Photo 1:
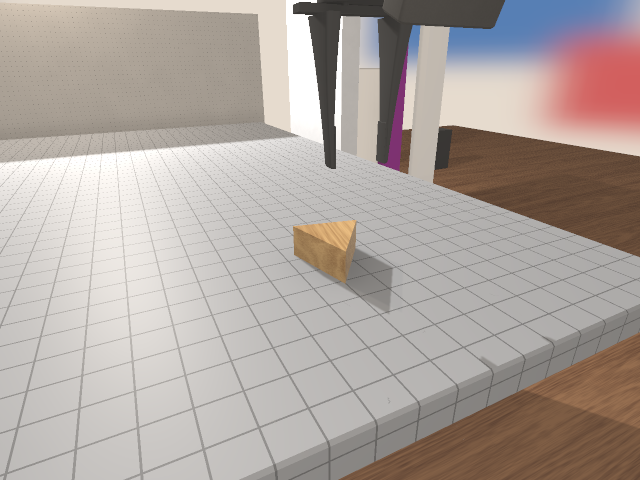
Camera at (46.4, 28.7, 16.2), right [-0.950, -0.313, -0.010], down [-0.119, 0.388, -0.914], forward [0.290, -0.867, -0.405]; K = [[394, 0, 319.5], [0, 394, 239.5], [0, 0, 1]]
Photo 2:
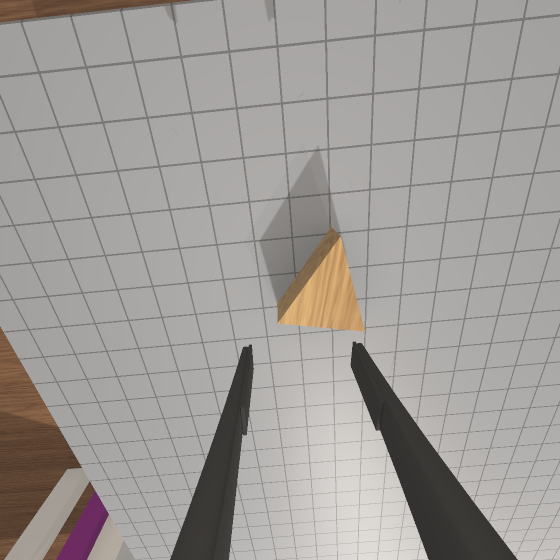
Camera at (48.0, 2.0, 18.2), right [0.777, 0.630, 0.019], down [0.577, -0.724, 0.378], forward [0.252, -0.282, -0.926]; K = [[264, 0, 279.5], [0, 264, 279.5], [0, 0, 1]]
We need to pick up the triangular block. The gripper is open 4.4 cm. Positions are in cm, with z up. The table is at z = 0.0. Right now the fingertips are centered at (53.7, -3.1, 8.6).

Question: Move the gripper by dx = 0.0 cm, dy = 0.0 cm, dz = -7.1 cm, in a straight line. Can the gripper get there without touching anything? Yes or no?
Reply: No

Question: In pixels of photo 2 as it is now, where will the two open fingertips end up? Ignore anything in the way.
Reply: (260, 290) and (323, 288)
